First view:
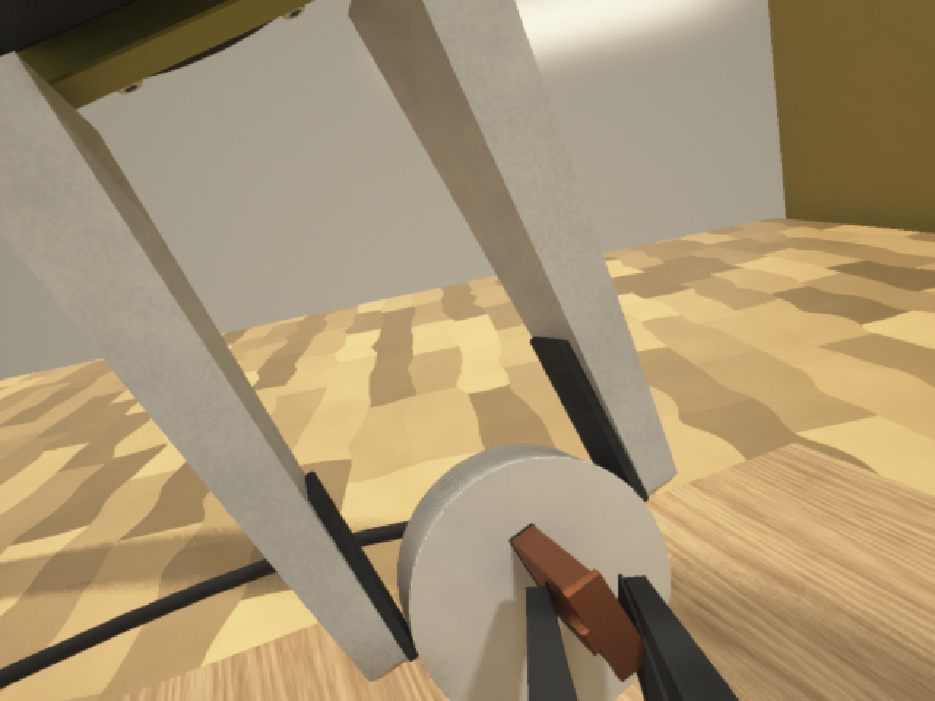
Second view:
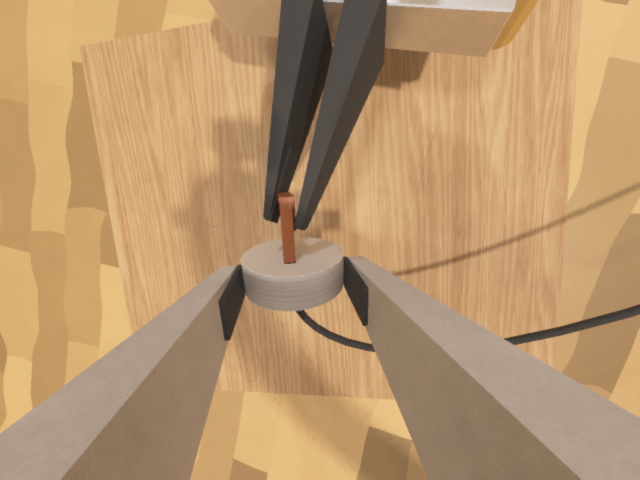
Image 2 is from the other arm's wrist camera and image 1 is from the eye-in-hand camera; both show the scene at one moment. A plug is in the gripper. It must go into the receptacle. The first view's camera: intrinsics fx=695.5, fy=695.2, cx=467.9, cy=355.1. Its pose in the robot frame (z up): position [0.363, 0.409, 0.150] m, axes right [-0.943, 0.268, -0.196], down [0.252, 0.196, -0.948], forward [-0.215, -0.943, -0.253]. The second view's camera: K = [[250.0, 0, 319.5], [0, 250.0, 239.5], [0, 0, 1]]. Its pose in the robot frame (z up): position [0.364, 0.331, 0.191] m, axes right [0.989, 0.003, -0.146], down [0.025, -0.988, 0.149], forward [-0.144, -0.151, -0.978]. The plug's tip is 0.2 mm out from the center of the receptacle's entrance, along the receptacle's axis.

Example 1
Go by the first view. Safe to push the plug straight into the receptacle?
Yes. It's lined up and straight, so push it straight in.
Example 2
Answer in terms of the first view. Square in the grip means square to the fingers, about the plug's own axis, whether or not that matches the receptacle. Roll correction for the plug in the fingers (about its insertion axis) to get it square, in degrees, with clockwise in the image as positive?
27.6°
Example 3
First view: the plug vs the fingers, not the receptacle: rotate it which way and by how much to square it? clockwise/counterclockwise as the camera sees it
clockwise, 27.6°
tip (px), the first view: [540, 562]
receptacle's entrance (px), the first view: [540, 561]
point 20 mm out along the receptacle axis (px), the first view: [584, 603]
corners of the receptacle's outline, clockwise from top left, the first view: [507, 540], [532, 521], [571, 582], [547, 601]
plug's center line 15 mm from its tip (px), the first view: [573, 592]
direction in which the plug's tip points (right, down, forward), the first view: [-0.23, -0.02, 0.97]
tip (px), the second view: [289, 257]
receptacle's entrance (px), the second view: [289, 257]
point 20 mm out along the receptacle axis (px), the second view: [286, 215]
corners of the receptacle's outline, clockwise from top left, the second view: [282, 252], [294, 252], [296, 263], [284, 264]
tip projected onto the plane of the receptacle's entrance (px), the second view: [289, 257]
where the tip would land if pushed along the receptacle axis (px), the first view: [540, 561]
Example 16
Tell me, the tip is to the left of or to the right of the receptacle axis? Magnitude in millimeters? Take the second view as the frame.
0.1 mm left
